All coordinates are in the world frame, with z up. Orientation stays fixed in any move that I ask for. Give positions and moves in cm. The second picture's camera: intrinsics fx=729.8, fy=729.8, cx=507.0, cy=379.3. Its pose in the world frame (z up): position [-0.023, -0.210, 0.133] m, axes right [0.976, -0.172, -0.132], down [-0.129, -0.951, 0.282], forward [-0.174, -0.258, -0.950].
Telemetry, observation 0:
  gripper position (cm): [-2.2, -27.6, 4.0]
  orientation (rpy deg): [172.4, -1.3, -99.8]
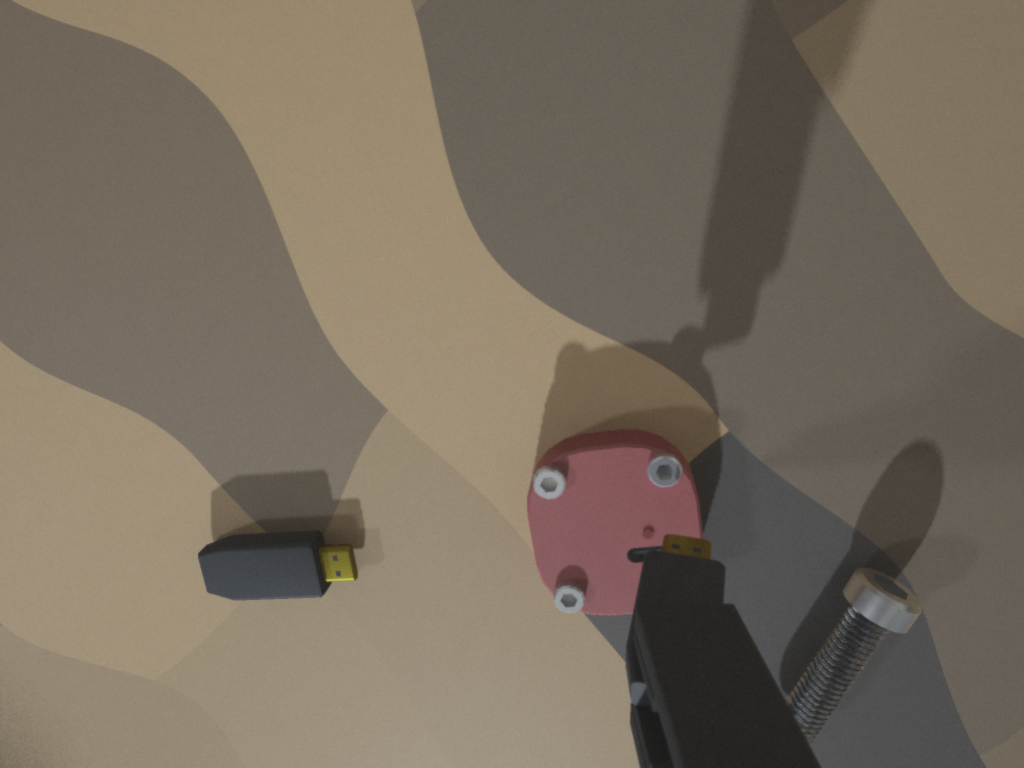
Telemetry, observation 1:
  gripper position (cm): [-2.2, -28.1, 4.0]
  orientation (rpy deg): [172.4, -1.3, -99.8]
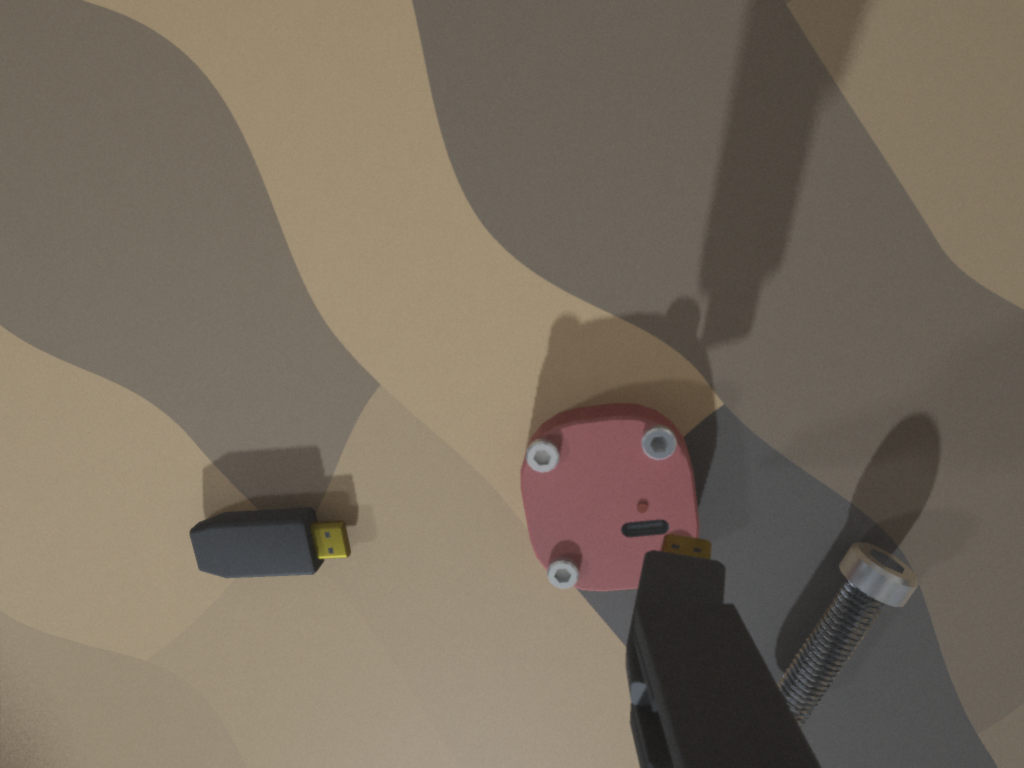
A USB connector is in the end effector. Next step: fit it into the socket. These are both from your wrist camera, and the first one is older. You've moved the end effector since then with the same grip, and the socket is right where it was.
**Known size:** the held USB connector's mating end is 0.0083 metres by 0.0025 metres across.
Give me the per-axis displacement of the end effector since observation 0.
[0.0, -0.5, 0.0]

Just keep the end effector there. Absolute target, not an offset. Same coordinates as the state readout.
[-2.2, -28.1, 4.0]

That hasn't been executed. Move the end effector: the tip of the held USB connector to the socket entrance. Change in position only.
[-0.7, -0.1, -0.7]

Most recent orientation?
[172.4, -1.3, -99.8]
